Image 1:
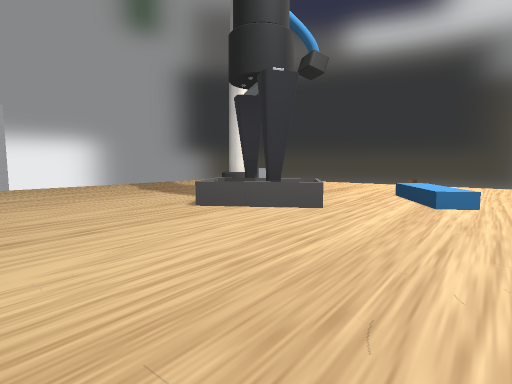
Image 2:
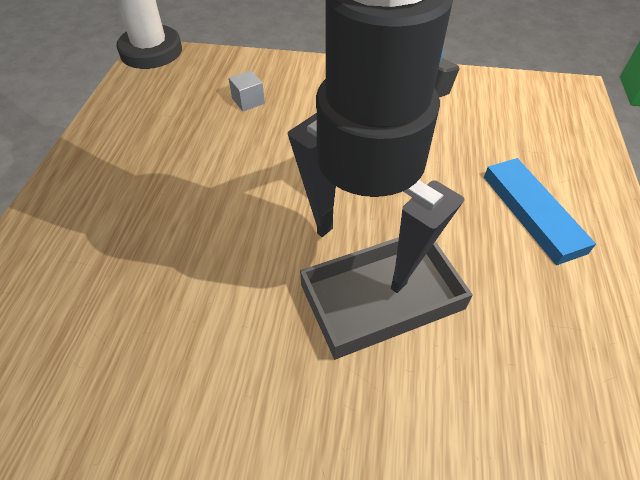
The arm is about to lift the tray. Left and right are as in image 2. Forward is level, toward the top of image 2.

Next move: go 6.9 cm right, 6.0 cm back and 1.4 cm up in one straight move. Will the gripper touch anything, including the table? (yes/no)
yes
